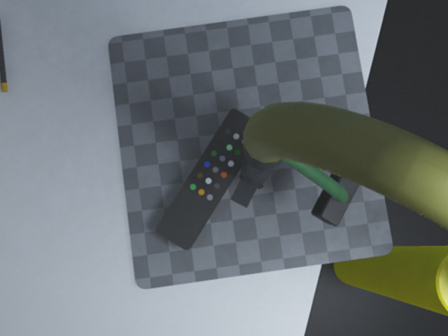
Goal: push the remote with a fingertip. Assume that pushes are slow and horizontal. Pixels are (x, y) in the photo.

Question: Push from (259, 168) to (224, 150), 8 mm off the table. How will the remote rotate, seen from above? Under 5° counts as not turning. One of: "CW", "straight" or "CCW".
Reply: CCW
